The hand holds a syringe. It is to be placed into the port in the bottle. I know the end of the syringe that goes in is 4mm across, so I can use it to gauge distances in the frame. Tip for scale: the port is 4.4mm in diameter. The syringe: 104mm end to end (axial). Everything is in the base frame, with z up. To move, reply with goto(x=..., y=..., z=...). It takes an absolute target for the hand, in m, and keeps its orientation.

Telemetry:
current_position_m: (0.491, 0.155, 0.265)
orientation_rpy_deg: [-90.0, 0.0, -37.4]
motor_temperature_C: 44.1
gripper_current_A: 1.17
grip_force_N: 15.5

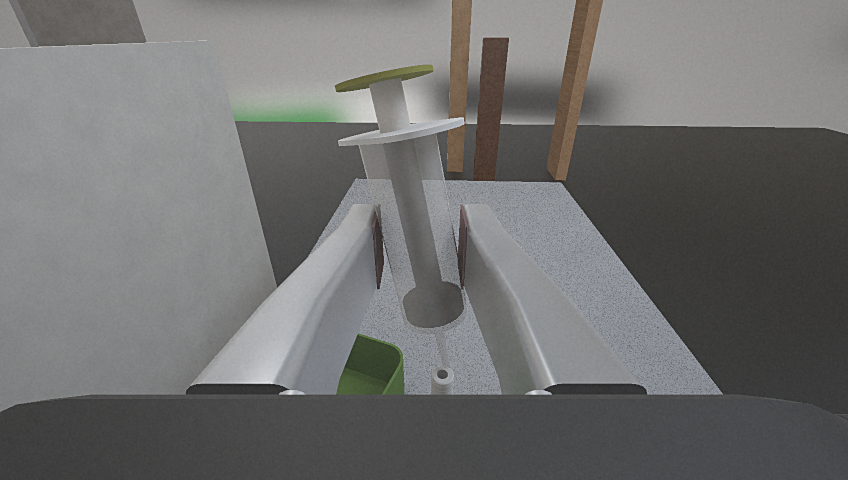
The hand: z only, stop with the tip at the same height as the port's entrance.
goto(x=0.491, y=0.155, z=0.262)
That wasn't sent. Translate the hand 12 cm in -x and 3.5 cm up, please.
goto(x=0.371, y=0.155, z=0.300)
